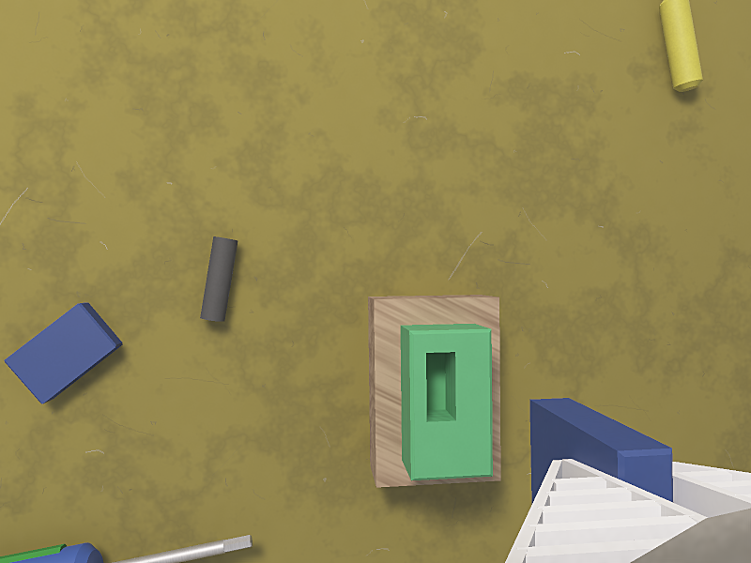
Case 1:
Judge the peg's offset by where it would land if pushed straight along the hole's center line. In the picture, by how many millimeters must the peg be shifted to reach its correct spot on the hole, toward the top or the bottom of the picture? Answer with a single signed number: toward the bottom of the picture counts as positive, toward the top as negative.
+2.3 mm
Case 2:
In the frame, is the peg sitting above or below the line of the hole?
Above
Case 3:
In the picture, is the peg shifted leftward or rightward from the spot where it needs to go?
It's shifted rightward.
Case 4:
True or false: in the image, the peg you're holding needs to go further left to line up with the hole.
True
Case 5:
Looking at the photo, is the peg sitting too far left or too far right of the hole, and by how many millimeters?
Too far right, 5.3 mm
